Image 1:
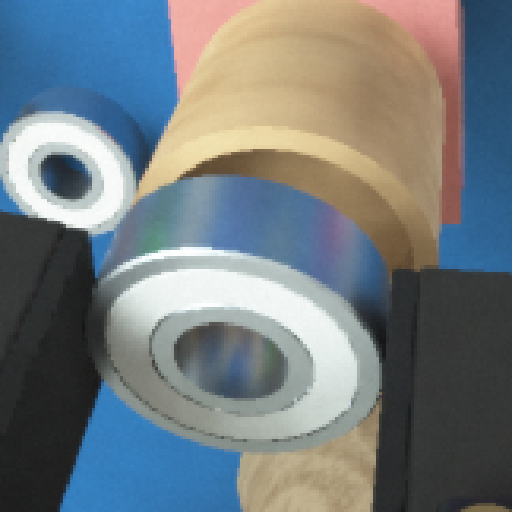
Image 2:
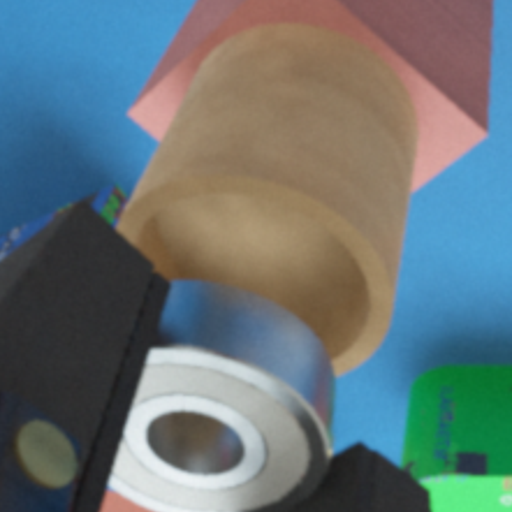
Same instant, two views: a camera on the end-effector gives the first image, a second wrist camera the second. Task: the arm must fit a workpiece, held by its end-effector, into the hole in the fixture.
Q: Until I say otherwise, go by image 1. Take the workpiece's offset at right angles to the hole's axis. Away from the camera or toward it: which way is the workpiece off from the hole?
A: toward
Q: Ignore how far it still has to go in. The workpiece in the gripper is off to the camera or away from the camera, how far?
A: To the camera, 3.6 mm.
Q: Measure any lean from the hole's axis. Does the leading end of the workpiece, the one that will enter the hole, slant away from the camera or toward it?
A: toward
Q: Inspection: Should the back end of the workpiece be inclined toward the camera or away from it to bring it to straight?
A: The back end should be inclined 6.1° toward the camera.
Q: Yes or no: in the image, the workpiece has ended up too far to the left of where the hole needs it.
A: Yes
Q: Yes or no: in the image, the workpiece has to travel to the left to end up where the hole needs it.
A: No
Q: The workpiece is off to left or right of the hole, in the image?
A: Left
